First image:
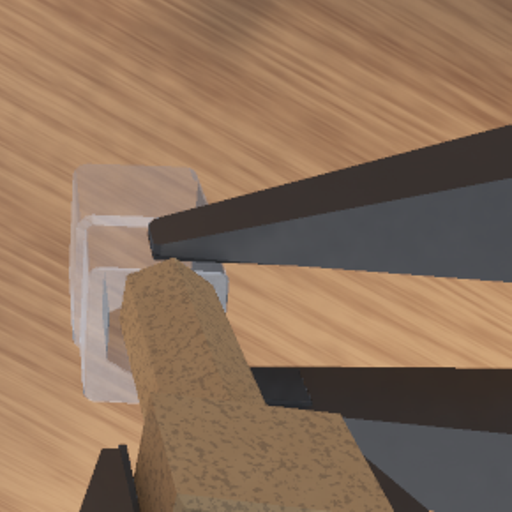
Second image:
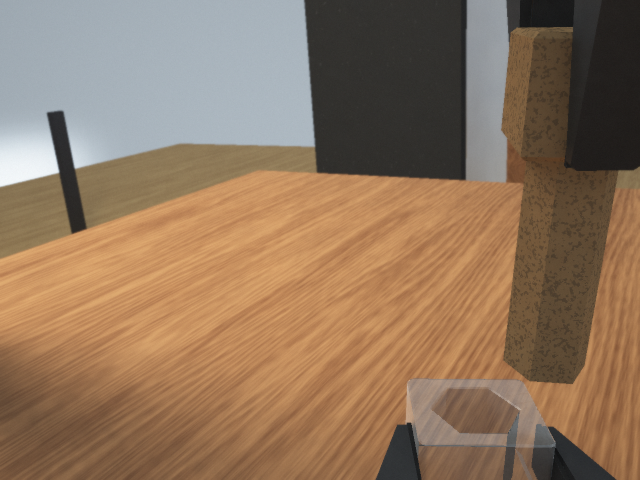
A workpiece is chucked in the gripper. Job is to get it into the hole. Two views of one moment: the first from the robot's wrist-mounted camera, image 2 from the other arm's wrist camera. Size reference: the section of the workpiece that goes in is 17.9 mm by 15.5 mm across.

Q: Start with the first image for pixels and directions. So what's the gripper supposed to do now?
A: Swing the workpiece's rear end 3 degrees to the left, pivoting on its tip. Turn it 6 degrees anticlockwise, as seen from its rear end. Move the workpiece 3 mm to the left and 14 mm away from the viewer. Then guide it straight in.

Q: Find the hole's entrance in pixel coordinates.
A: (154, 339)

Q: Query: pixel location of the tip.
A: (165, 302)

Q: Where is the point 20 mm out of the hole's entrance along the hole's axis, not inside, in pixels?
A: (166, 397)

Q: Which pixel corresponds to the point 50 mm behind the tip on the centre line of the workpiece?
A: (226, 480)

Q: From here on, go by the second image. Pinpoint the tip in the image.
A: (543, 362)

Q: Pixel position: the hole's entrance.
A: (475, 408)

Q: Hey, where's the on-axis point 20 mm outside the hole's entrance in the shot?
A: (481, 332)

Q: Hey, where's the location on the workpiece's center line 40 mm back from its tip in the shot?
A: (567, 195)

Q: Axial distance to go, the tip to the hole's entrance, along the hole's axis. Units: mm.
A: 12 mm

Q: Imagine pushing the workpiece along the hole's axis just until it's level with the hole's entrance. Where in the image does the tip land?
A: (537, 408)

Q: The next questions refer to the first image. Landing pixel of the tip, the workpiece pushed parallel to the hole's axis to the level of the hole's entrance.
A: (158, 271)

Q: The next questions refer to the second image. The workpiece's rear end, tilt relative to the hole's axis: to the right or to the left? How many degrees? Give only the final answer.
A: right, 1 degree
